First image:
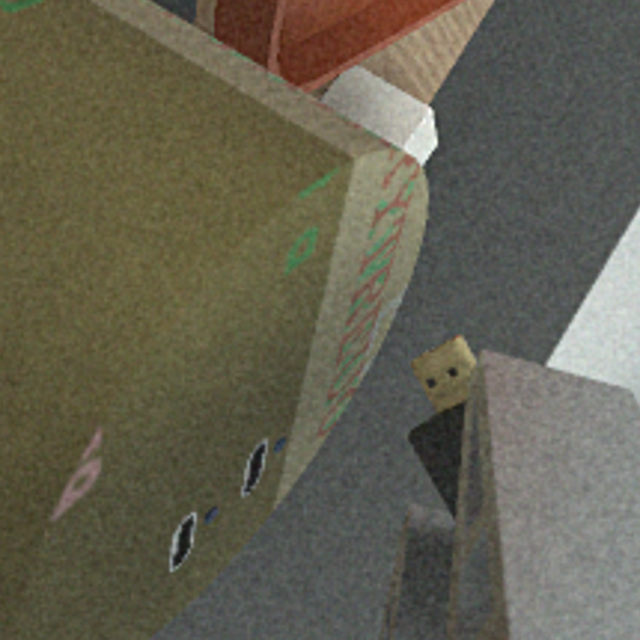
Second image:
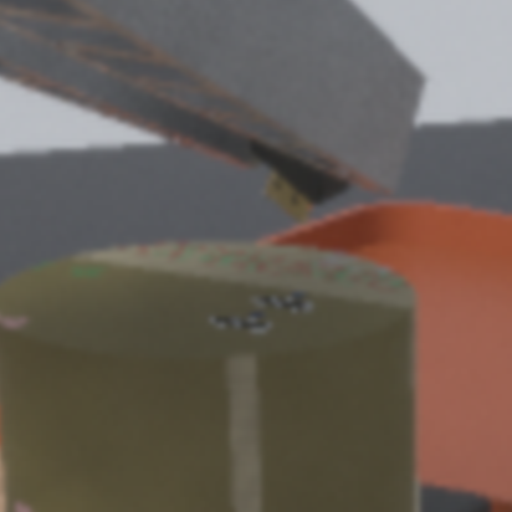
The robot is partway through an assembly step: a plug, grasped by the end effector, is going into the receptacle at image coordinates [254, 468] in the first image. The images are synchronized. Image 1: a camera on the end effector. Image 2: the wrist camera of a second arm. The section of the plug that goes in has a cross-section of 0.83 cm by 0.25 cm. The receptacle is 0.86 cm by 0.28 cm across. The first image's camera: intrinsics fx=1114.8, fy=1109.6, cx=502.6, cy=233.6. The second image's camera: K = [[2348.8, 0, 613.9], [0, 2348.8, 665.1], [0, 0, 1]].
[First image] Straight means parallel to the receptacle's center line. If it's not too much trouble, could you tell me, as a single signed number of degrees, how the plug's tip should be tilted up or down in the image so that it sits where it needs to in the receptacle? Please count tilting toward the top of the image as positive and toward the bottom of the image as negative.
-27°

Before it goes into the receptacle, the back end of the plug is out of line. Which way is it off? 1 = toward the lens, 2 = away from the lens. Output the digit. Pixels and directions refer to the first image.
2

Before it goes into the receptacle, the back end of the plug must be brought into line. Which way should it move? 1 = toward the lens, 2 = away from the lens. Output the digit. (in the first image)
1

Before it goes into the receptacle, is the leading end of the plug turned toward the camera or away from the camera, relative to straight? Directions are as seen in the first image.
toward

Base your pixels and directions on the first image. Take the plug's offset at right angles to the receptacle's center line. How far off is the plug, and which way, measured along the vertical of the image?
21.9 mm toward the top

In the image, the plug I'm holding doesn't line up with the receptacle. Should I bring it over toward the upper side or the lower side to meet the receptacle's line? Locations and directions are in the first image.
lower

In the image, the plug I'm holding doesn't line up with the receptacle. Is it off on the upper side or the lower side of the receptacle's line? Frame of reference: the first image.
upper

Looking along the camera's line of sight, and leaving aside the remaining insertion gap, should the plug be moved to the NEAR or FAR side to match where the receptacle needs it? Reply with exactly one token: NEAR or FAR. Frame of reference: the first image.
NEAR

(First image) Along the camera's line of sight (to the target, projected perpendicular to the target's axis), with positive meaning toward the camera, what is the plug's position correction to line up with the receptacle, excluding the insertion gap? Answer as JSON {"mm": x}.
{"mm": 2.5}
